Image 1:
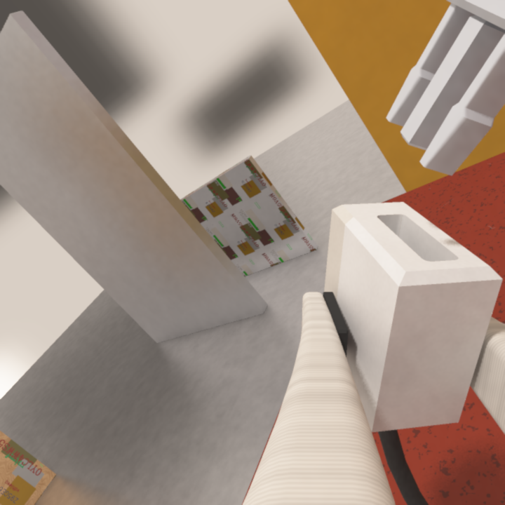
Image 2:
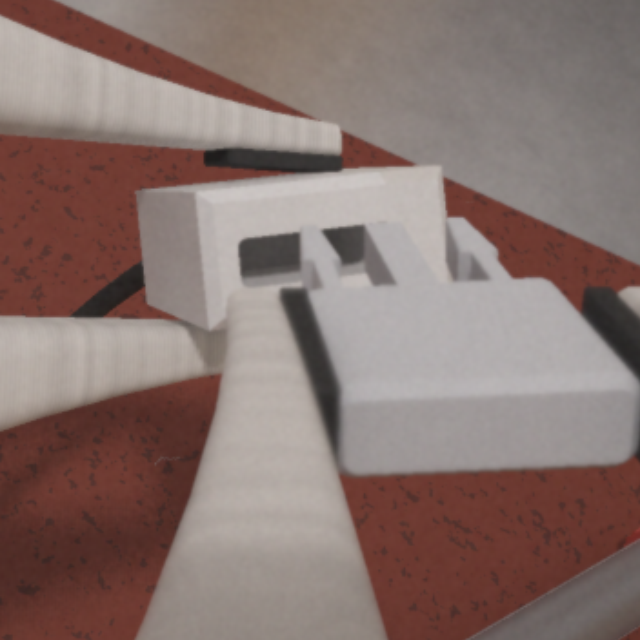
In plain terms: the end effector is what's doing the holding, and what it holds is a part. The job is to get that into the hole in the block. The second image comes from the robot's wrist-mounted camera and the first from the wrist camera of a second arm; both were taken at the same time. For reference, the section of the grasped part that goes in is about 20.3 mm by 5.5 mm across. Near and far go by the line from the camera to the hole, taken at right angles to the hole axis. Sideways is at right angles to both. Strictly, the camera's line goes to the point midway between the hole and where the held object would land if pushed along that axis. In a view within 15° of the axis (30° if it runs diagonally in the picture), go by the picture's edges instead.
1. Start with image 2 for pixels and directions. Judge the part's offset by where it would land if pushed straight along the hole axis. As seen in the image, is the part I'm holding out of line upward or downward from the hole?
upward

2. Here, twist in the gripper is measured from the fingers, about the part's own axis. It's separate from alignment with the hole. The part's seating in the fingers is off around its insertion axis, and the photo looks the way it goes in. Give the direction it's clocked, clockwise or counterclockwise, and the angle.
counterclockwise, 3°

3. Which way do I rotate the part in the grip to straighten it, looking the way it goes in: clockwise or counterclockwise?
clockwise

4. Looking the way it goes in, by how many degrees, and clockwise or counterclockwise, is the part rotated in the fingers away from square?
It's rotated 3° counterclockwise away from square.

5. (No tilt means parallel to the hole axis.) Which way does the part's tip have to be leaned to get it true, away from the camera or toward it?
Toward

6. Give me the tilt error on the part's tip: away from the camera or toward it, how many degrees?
Away from the camera, 11°

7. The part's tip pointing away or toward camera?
away

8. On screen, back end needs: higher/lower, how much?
Higher, 20°

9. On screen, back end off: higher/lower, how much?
Lower, 20°

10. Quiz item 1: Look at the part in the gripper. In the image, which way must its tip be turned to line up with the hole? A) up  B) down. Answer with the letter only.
B
